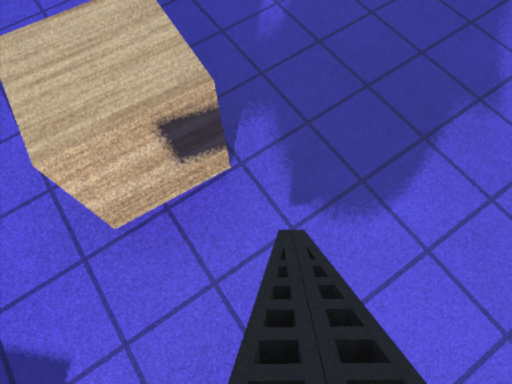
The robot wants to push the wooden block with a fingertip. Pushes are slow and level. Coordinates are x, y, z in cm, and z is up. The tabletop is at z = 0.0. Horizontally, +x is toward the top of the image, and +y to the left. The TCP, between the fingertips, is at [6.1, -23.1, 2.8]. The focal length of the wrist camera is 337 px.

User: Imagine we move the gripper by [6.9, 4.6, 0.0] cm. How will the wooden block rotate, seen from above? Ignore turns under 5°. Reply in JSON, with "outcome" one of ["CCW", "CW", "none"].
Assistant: {"outcome": "CCW"}

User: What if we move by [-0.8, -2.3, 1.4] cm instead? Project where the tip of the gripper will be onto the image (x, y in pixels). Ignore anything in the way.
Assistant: [370, 262]

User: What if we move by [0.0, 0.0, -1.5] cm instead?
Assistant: [288, 260]
